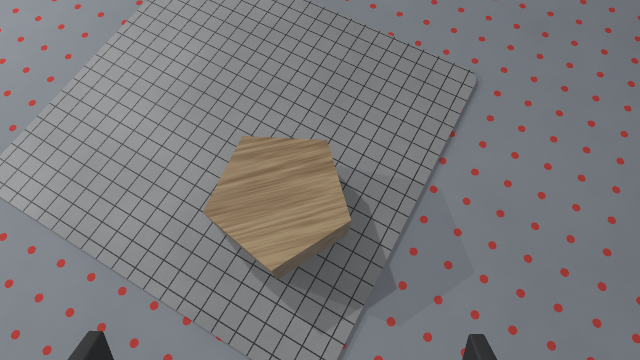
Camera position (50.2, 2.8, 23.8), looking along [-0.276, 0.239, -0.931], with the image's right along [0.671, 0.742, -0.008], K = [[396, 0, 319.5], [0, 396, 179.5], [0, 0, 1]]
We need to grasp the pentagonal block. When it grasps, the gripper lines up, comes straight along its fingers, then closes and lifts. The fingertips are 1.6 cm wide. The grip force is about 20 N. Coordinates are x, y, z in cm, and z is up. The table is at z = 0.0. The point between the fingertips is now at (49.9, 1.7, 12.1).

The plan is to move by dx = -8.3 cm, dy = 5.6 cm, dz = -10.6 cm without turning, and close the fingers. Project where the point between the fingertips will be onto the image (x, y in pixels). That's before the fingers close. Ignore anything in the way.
(282, 168)

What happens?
It's held firmly, and lifts cleanly.

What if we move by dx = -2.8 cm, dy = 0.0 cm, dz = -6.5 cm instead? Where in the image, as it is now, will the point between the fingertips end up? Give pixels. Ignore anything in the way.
(257, 294)

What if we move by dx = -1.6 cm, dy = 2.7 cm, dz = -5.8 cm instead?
(321, 272)

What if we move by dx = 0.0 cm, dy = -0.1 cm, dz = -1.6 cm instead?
(288, 351)

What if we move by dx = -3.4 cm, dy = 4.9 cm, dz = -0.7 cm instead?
(333, 165)

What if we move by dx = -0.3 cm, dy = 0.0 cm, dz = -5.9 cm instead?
(294, 340)

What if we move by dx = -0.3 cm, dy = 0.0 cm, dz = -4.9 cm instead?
(293, 341)

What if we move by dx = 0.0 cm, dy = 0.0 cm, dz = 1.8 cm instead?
(279, 355)
